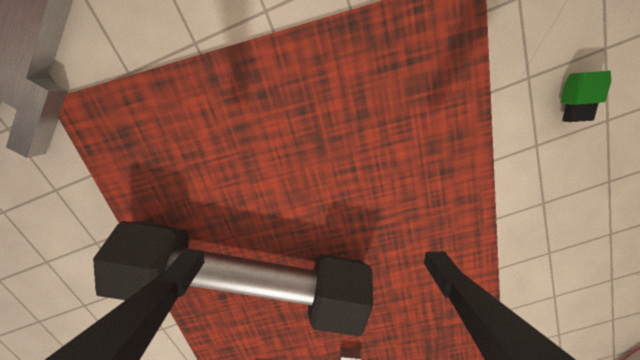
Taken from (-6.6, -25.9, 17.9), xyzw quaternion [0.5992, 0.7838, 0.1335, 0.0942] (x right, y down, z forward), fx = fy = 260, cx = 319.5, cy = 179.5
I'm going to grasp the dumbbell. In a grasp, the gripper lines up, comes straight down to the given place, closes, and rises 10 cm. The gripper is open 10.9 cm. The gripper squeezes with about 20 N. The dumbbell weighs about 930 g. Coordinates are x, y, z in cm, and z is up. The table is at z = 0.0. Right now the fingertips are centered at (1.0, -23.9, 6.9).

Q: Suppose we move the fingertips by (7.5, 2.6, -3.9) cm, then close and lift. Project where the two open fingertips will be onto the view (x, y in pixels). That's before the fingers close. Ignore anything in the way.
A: (248, 317) and (396, 317)

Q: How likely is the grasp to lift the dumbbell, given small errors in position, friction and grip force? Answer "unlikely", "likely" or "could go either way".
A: unlikely

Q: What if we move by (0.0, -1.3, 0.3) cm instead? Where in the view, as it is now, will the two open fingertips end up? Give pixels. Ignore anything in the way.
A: (174, 253) and (401, 254)

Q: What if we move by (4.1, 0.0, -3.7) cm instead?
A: (218, 273) and (379, 274)
